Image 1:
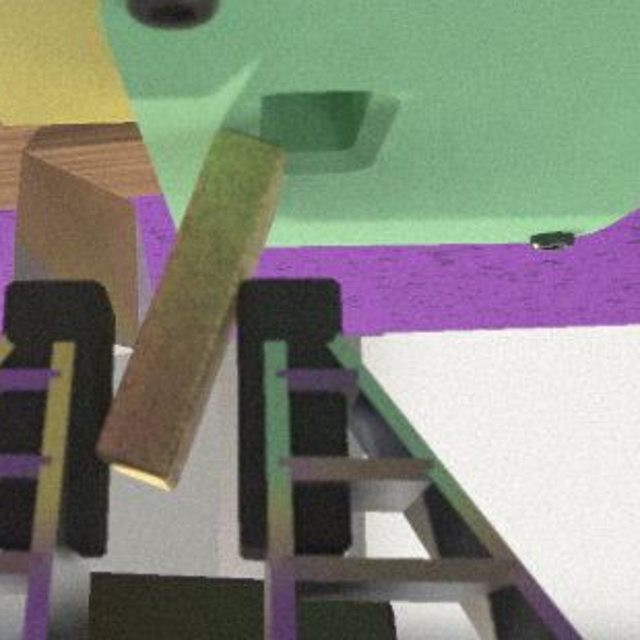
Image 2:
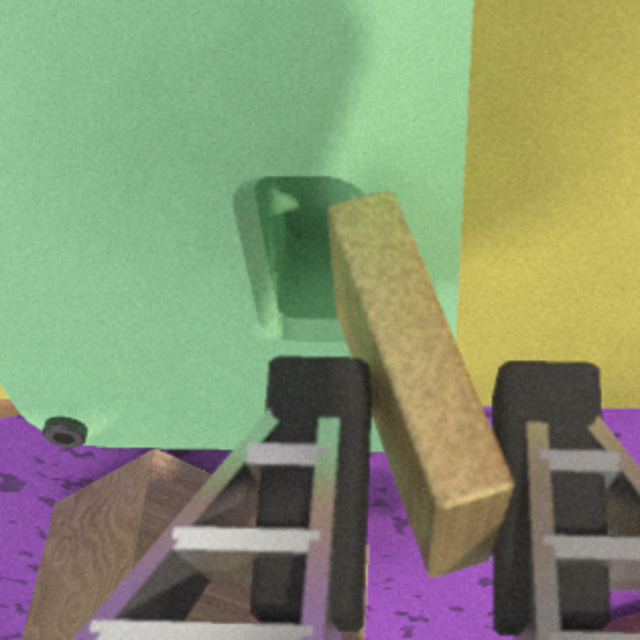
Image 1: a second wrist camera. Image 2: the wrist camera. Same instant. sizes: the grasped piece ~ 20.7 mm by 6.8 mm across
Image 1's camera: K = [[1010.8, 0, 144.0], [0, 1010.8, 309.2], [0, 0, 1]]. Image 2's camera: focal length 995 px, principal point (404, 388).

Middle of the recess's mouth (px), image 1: (312, 138)
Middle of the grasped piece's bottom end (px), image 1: (249, 173)
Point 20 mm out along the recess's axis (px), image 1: (315, 343)
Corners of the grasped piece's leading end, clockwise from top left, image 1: (222, 126), (283, 145), (272, 213), (221, 196)
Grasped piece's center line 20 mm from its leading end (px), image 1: (182, 355)
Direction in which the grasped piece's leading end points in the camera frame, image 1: [0.35, -0.92, 0.18]
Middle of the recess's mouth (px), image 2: (309, 267)
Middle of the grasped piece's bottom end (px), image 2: (362, 256)
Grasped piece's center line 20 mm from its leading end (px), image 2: (424, 420)
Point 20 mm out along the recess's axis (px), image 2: (294, 422)
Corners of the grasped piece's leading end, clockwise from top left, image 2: (330, 204), (389, 189), (389, 299), (339, 313)
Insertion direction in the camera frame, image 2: [0.03, -0.84, 0.55]
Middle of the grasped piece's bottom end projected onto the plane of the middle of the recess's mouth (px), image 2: (363, 240)
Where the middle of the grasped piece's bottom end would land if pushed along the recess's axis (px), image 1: (249, 152)

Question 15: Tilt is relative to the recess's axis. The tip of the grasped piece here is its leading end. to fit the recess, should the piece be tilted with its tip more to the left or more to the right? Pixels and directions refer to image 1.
left

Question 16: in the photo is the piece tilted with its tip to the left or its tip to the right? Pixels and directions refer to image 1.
right

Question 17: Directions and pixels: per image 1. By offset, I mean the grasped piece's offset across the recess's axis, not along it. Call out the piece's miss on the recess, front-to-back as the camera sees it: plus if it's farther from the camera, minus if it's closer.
+4.3 mm

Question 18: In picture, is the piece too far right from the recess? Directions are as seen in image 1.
No

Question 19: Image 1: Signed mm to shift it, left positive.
-6.3 mm

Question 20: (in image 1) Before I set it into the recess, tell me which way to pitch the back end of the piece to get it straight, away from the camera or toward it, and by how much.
Away from the camera by 7°

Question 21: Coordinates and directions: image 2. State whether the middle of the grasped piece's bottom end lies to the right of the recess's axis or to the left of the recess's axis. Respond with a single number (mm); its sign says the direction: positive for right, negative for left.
5.5

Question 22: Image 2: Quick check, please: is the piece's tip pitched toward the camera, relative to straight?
Yes
